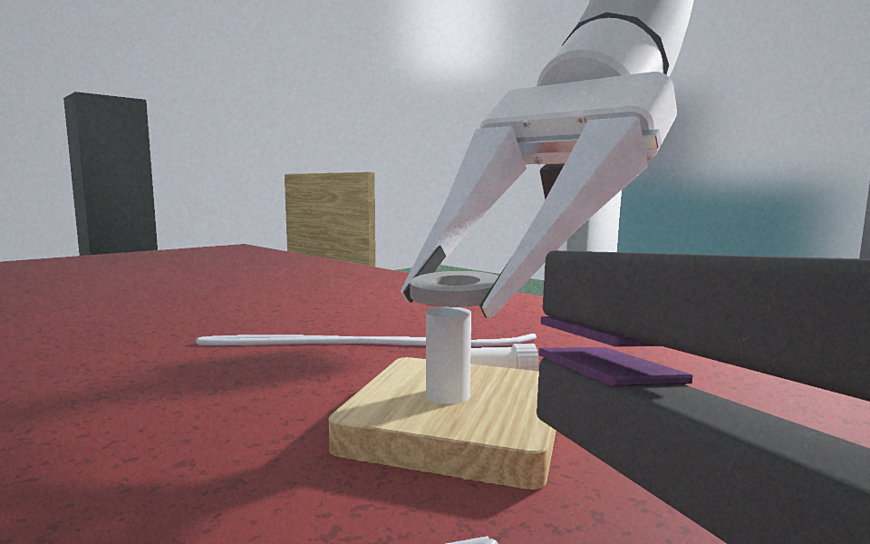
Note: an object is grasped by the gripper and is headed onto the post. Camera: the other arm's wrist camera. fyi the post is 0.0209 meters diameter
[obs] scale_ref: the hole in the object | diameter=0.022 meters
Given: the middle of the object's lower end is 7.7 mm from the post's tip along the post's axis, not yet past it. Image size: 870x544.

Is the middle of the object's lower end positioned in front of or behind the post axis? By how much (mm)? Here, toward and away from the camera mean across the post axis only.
Behind, 1.6 mm
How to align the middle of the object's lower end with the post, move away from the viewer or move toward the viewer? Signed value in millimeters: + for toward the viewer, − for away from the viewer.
1.6
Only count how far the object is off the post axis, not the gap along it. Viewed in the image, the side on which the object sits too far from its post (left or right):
Right
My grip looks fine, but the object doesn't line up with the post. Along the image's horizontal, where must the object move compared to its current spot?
To the left of it.
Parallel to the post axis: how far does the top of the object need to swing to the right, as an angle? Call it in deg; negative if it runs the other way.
2
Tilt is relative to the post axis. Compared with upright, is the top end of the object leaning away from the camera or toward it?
toward
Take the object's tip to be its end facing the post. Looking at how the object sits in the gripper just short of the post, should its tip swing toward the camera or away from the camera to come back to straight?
Its tip should swing 2° toward the camera.
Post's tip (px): (448, 311)
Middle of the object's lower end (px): (456, 295)
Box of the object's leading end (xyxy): [410, 284, 503, 307]
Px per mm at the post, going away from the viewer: 0.5
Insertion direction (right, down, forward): [-0.01, 0.99, 0.16]
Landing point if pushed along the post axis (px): (456, 311)
